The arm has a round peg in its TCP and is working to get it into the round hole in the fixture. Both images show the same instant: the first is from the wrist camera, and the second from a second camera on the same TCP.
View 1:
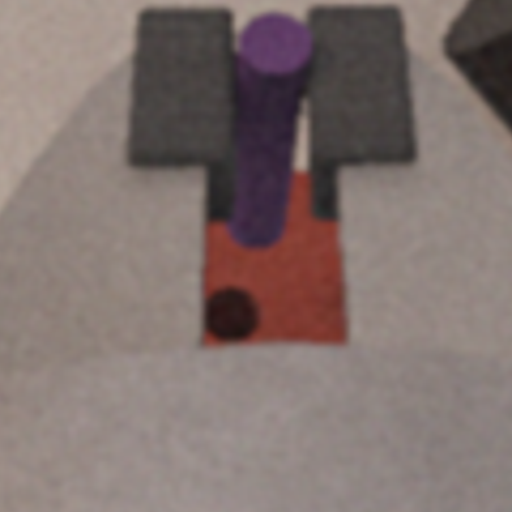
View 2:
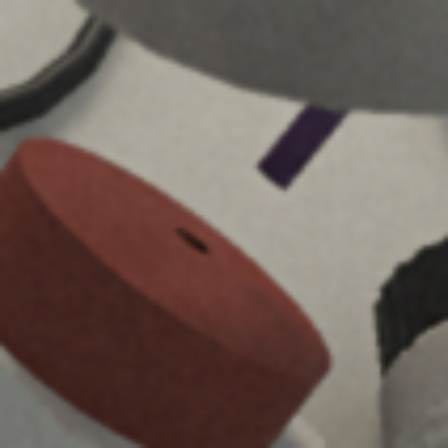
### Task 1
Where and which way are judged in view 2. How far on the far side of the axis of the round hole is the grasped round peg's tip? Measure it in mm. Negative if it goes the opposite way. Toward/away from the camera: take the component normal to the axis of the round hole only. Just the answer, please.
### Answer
2.7
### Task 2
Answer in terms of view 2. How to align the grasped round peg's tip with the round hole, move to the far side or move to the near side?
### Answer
Near side
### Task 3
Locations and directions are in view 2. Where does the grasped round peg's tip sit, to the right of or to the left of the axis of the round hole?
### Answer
Right
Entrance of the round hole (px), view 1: (231, 314)
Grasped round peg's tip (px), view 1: (256, 223)
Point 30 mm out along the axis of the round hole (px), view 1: (233, 157)
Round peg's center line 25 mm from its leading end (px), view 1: (272, 67)
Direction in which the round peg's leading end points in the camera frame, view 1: [-0.05, 0.49, 0.87]
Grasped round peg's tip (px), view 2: (270, 178)
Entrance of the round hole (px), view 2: (192, 241)
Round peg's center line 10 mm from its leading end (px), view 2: (320, 117)
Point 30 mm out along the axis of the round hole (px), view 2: (341, 48)
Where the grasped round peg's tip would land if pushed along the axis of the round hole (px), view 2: (214, 251)
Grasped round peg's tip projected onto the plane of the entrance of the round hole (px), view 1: (253, 278)
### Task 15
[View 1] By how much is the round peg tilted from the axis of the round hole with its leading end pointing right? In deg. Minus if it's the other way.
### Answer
-2
